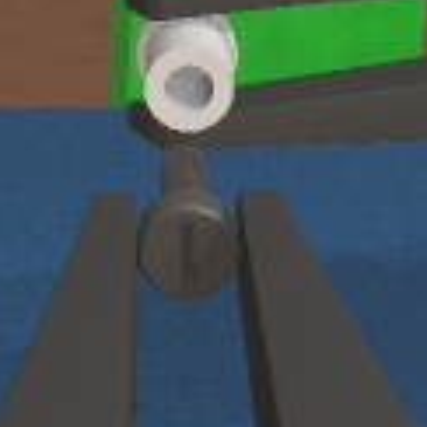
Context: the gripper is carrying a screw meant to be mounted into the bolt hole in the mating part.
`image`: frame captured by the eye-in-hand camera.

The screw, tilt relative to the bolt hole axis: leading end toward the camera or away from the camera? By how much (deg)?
0°

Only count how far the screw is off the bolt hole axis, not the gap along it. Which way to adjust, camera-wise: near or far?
Near.

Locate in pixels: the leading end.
[183, 166]

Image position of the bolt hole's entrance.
[189, 89]

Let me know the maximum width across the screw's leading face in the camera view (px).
45 px

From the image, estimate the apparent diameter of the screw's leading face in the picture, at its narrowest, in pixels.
42 px

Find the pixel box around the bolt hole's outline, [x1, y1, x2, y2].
[164, 65, 213, 112]

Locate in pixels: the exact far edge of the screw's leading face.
[184, 187]

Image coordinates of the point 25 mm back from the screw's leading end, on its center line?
[187, 241]

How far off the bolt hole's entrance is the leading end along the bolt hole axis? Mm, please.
20 mm

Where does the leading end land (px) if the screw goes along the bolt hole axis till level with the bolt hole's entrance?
[180, 118]
